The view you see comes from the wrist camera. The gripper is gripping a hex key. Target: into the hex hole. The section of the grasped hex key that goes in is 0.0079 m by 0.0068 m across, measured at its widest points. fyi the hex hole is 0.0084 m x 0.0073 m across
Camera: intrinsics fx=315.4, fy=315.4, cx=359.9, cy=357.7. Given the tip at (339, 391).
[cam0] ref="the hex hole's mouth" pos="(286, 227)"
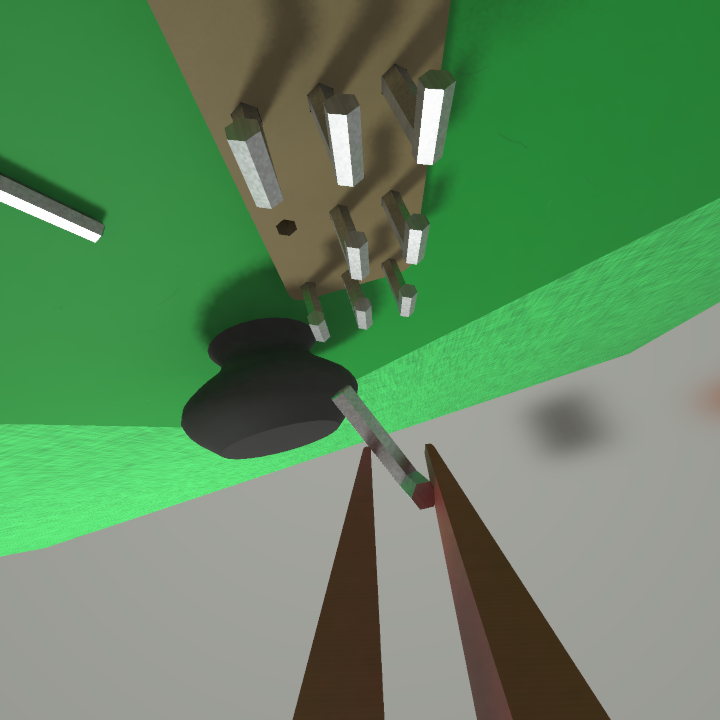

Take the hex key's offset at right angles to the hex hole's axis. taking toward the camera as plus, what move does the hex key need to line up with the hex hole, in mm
+1.1 mm
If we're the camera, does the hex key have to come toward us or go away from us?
toward us
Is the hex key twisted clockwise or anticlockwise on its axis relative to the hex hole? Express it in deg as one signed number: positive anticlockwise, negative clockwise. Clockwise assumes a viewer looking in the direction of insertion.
-3
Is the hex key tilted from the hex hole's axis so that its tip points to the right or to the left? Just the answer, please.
left
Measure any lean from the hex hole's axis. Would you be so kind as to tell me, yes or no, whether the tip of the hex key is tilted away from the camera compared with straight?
No
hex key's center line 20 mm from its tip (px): (380, 442)
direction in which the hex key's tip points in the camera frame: [-0.61, -0.79, -0.05]
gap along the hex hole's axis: 68.2 mm
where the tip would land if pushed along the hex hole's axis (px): (293, 228)
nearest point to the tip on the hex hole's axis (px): (332, 392)
